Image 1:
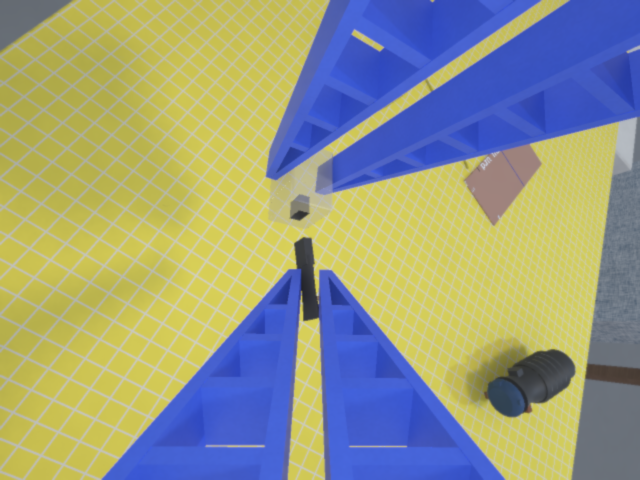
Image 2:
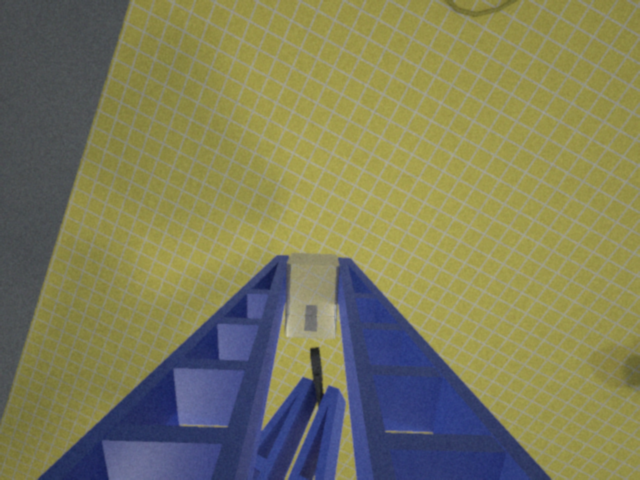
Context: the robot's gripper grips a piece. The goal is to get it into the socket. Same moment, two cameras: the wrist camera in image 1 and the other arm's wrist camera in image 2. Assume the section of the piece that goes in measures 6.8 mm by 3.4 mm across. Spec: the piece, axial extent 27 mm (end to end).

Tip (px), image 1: [302, 240]
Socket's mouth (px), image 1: [299, 215]
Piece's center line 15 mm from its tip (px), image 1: [307, 282]
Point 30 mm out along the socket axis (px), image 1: [295, 298]
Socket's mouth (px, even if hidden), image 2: [310, 326]
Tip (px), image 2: [314, 351]
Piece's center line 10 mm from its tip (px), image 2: [318, 377]
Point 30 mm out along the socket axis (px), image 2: [307, 406]
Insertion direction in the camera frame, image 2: [0.04, -0.99, -0.14]
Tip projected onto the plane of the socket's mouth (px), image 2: [315, 326]
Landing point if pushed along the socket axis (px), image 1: [303, 217]

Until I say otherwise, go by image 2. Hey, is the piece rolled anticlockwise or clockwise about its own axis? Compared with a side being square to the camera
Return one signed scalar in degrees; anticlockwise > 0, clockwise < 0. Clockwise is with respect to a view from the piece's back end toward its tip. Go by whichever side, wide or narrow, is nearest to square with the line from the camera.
3

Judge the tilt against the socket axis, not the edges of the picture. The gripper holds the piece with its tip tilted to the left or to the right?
The tip is tilted to the left.

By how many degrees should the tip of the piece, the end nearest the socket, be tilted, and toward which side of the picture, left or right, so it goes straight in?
9° to the right

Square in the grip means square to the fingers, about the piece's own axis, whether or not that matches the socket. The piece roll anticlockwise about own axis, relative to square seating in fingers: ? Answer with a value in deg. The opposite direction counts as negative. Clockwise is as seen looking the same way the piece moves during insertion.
-31

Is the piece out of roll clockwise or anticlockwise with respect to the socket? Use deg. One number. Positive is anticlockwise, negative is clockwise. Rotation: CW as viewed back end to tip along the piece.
-1
